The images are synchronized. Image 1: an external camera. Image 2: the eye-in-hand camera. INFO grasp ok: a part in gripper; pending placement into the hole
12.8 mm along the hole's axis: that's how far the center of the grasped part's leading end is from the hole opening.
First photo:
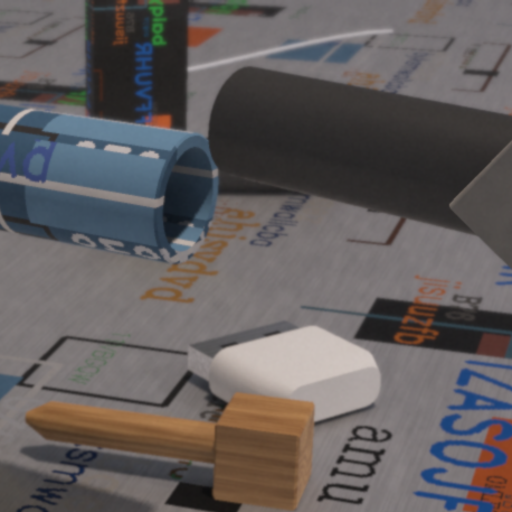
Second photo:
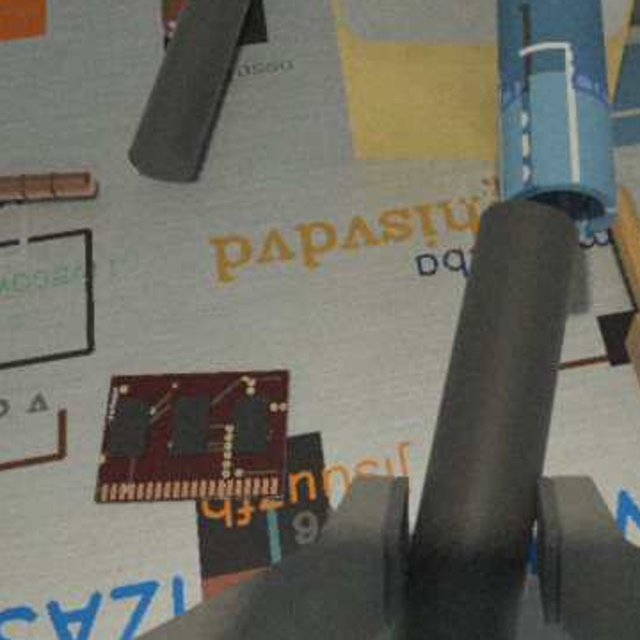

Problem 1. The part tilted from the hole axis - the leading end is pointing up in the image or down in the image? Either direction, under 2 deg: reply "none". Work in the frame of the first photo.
Up
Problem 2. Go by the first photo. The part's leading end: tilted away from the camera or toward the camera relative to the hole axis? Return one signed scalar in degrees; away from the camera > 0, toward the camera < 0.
10
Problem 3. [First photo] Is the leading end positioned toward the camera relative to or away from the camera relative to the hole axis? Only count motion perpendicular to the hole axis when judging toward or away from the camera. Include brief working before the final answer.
The first photo: leading end at [242, 121], hole at [188, 199]
The second photo: leading end at [529, 228], hole at [559, 215]
Let g be the gap along the axis, d the offset away from the first photo's camera, and s the offset downward in the first photo
s ≈ -13.5 mm
In the first photo it looks 6.0 mm out along the axis: 0.89 g + 0.45 d + 0.01 s = 6.0
In the second photo it looks -5.0 mm across the axis (right is positive): 0.91 d - 0.41 s = -5.0
Solving: g = 12.7 mm, d = -11.6 mm
=> Toward
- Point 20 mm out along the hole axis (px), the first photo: [299, 218]
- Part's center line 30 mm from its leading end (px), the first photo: [412, 158]
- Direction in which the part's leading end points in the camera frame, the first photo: [-0.73, -0.26, 0.63]
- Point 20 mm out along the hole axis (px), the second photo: [563, 312]
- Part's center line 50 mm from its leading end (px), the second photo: [474, 525]
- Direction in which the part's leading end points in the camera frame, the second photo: [0.18, -0.87, 0.46]
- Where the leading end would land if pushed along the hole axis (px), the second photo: [527, 164]
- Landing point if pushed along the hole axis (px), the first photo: [169, 111]
